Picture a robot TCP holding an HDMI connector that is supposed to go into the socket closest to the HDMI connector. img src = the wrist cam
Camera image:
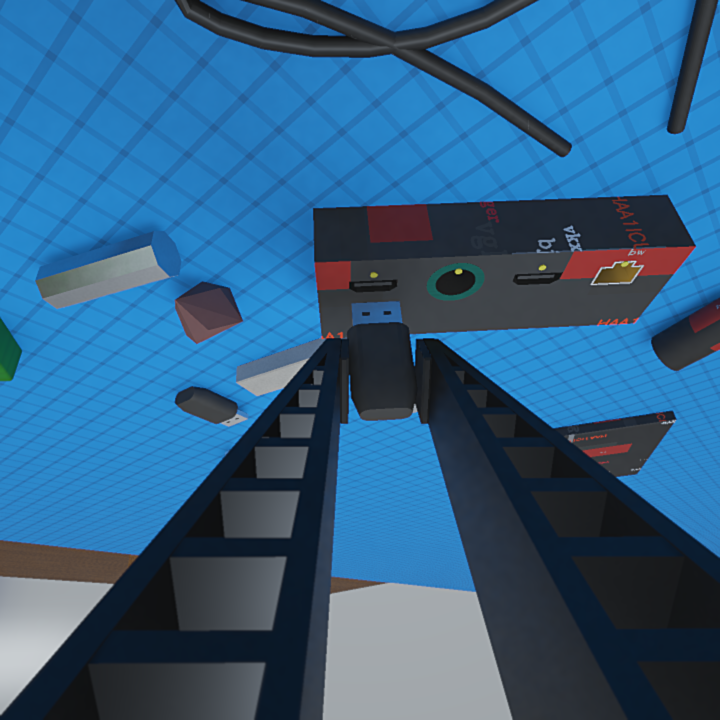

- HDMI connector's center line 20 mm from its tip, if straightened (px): (381, 364)
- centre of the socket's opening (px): (373, 286)
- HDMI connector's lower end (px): (375, 306)
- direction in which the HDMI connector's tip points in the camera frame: [-0.07, -0.85, 0.52]
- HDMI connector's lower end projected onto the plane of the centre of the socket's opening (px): (373, 286)
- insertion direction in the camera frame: [-0.07, -0.85, 0.52]
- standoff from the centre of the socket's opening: 7 mm
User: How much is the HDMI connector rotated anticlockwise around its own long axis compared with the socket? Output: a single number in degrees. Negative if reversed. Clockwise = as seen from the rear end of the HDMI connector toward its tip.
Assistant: 0
